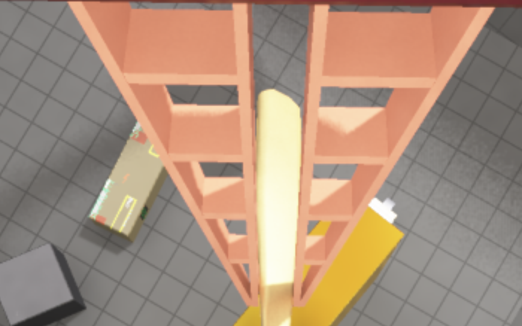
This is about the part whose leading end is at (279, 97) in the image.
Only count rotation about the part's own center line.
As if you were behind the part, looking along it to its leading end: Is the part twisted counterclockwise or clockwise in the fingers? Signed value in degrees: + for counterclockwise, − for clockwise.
-28.6
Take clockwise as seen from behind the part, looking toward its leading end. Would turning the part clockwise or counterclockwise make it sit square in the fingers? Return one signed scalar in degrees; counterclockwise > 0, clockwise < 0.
28.6
